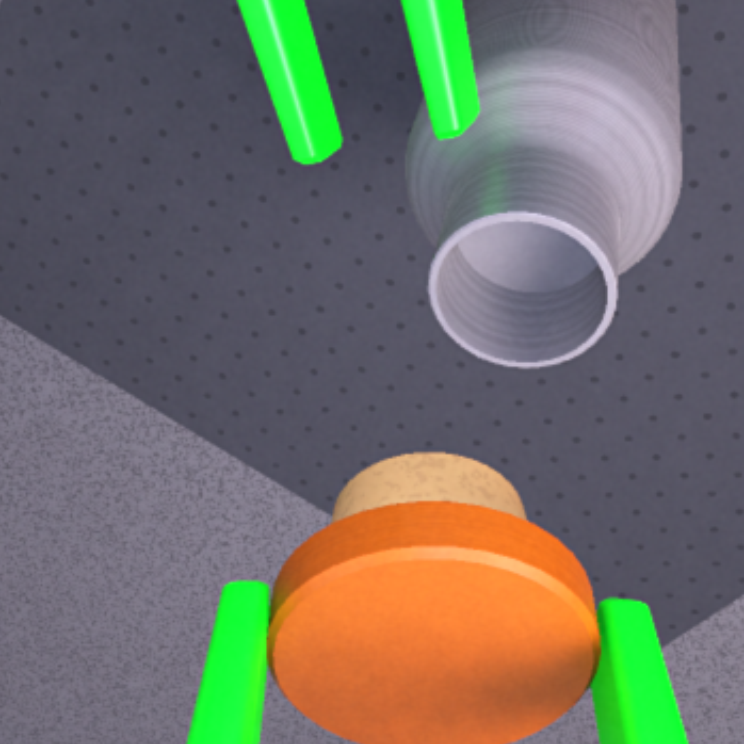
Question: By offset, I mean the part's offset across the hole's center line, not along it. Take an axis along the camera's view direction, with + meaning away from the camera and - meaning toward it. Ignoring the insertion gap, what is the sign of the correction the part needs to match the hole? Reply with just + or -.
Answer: -
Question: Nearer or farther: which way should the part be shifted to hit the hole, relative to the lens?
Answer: Nearer
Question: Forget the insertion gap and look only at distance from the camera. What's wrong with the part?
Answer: Too far from the camera.
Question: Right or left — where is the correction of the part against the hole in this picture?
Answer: Right
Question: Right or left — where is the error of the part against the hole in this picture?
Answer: Left
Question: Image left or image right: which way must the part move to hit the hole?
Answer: Image right
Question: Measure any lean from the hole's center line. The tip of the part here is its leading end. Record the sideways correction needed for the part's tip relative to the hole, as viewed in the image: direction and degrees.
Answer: Right, 10°
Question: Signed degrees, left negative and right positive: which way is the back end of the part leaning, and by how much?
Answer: +10°
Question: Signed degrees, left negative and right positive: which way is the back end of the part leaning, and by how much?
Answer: +10°
